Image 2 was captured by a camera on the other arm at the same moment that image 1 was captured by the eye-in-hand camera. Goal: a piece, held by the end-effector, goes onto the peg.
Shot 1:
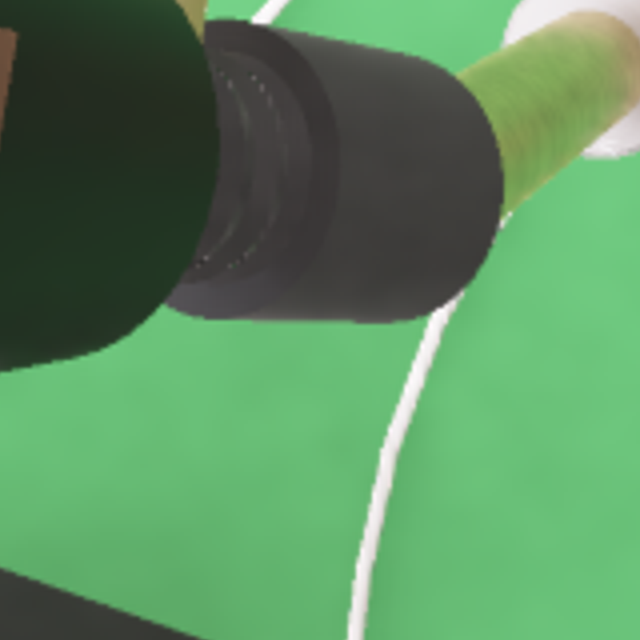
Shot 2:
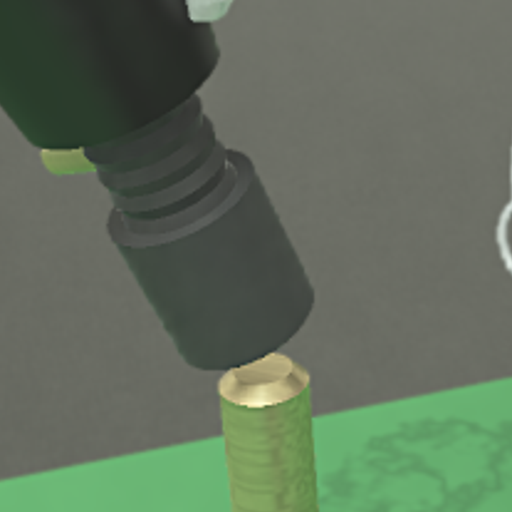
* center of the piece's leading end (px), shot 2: (246, 319)
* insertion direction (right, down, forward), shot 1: [0.43, -0.05, 0.90]
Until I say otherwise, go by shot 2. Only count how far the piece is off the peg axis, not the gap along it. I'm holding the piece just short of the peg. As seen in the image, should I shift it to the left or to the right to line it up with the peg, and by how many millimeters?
To the right, 1 mm
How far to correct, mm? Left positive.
-1 mm
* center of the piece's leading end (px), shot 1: (387, 186)
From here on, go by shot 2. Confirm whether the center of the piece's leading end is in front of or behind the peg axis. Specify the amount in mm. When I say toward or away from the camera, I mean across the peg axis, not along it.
behind, 1 mm
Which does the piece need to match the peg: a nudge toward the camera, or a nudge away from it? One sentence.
It needs a nudge toward the camera.
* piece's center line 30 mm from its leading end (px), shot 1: (82, 152)
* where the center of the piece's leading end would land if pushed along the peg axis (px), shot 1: (414, 168)
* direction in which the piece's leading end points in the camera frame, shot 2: [0.29, 0.79, 0.54]
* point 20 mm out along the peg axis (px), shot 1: (301, 264)
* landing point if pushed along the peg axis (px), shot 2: (251, 364)
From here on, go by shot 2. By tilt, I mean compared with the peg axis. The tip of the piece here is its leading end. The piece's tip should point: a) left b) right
a
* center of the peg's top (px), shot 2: (262, 368)
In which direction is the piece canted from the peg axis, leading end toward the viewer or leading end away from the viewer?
away
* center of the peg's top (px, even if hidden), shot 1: (405, 193)
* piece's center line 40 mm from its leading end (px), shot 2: (87, 23)
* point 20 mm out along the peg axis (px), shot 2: (248, 211)
